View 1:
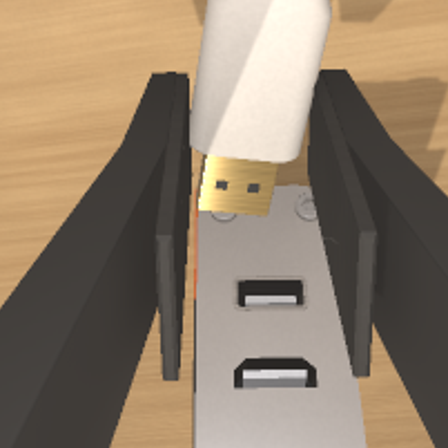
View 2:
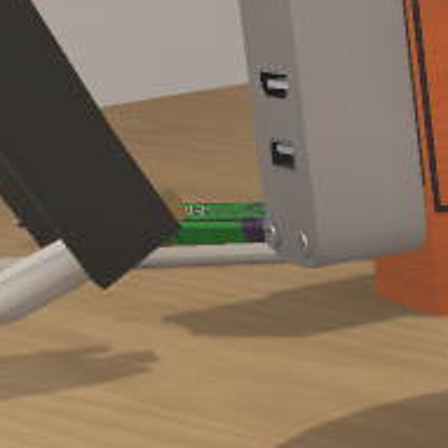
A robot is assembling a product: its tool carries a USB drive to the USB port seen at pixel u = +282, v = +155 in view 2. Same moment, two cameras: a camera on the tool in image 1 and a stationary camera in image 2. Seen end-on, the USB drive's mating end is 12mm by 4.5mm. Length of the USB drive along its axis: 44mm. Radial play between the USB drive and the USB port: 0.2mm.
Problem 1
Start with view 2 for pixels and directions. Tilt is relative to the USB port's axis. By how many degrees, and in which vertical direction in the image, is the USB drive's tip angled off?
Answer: 20° up
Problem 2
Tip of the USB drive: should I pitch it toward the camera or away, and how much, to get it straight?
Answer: Away, 13°
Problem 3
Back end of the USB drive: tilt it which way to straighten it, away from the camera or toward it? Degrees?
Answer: Toward the camera, 13°
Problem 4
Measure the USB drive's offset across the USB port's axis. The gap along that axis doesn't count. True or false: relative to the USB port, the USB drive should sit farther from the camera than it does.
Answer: True
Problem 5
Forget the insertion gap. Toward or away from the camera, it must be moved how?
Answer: Away from the camera
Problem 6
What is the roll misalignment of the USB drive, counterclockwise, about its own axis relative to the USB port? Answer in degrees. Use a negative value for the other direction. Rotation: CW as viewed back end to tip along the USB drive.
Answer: 0
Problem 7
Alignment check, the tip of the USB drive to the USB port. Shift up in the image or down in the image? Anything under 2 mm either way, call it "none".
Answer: up
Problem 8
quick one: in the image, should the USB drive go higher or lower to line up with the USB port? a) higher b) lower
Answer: a
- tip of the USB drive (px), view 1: [231, 205]
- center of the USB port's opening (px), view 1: [270, 292]
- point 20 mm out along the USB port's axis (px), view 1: [274, 244]
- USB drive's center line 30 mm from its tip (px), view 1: [262, 48]
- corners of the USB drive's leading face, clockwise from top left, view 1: [196, 193], [265, 199], [267, 217], [196, 210]
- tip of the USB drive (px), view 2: [179, 201]
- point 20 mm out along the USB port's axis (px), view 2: [188, 170]
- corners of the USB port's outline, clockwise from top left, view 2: [269, 140], [292, 145], [295, 169], [272, 164]
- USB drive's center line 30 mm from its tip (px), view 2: [41, 278]
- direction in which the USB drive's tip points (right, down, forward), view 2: [0.84, -0.50, 0.21]
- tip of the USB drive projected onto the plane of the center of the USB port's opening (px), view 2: [298, 181]
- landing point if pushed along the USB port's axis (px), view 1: [232, 268]
